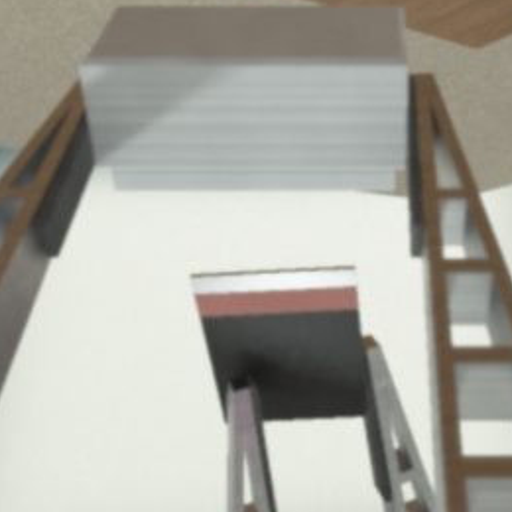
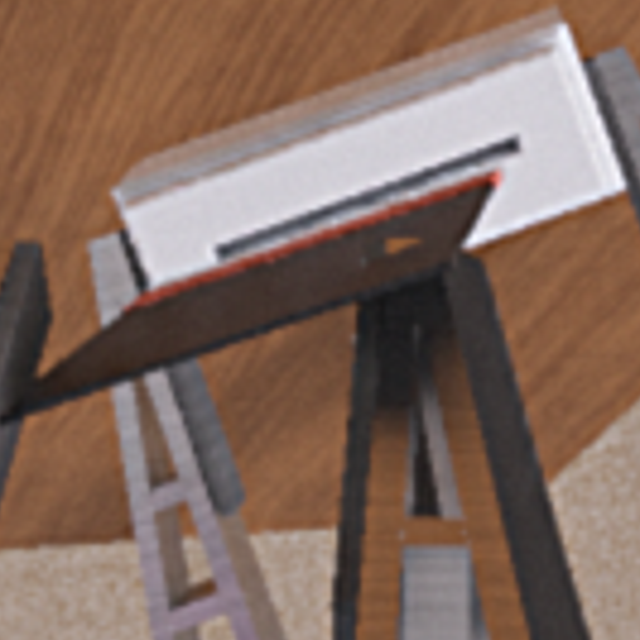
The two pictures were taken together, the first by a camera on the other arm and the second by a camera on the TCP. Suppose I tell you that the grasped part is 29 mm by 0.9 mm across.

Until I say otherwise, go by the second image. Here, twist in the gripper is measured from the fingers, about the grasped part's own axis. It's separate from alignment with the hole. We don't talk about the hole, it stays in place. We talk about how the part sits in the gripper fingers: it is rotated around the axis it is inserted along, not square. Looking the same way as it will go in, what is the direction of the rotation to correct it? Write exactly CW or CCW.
CW
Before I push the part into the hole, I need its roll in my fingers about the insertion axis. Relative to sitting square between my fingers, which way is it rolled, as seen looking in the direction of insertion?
Counterclockwise
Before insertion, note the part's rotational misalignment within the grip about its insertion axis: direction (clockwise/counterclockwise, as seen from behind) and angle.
Counterclockwise, 20.4°
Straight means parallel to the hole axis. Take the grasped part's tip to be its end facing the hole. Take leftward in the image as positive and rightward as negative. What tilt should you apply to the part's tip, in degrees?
4.5°
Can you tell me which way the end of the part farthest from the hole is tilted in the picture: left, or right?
Left
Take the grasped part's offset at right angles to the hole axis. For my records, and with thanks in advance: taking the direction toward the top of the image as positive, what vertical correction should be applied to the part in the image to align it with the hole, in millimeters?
-2.5 mm
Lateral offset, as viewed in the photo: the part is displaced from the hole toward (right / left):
Left
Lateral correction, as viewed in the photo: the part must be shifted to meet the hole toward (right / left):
Right
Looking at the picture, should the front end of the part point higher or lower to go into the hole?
higher
